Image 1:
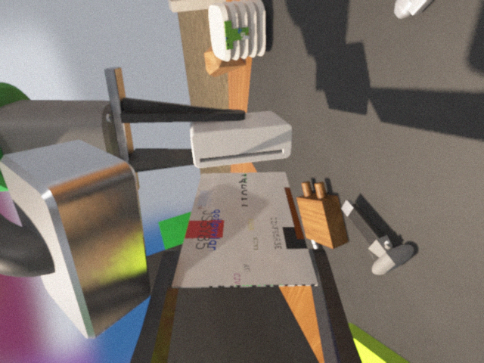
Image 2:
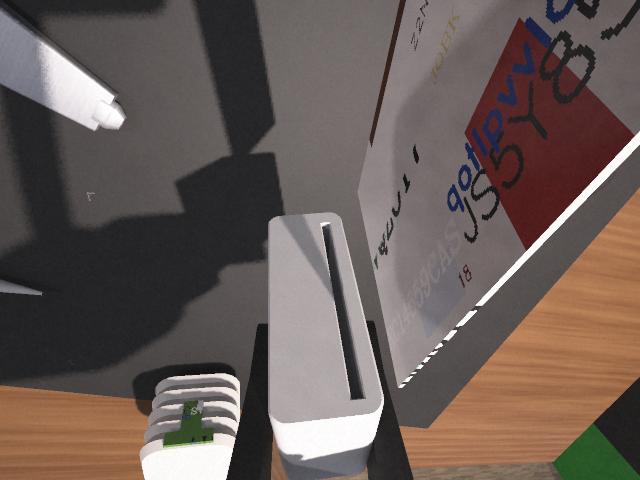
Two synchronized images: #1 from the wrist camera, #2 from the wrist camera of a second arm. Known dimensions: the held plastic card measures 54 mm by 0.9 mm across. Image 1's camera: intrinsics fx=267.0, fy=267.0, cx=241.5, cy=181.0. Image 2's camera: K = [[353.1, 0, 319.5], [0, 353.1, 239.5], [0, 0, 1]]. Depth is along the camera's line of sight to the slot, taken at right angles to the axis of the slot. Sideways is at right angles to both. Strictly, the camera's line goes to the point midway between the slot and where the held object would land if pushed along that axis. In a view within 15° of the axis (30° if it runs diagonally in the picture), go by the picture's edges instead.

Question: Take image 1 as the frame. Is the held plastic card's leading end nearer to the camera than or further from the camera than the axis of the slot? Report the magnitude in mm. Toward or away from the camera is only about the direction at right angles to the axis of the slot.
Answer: Further, 8 mm

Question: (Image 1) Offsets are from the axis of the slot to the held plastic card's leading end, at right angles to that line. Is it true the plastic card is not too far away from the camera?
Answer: No

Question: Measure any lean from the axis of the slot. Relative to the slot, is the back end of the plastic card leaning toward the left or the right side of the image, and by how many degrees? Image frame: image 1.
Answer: Toward the left side, 12 degrees

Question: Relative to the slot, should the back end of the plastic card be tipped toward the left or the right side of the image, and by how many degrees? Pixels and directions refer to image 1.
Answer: Toward the right side, 12 degrees

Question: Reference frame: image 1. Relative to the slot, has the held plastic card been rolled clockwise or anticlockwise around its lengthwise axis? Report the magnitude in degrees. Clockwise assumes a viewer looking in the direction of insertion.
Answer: Clockwise, 1°
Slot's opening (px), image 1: [242, 155]
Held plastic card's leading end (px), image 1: [243, 173]
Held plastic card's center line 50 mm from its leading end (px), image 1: [243, 223]
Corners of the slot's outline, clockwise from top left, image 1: [199, 158], [283, 149], [283, 152], [200, 162]
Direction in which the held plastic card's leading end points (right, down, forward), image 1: [0.00, -0.51, 0.86]
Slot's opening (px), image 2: [338, 291]
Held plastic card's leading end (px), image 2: [375, 272]
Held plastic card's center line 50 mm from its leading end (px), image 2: [450, 73]
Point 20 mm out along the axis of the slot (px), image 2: [340, 234]
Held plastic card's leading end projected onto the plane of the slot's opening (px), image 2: [372, 292]
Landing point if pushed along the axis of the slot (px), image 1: [241, 168]
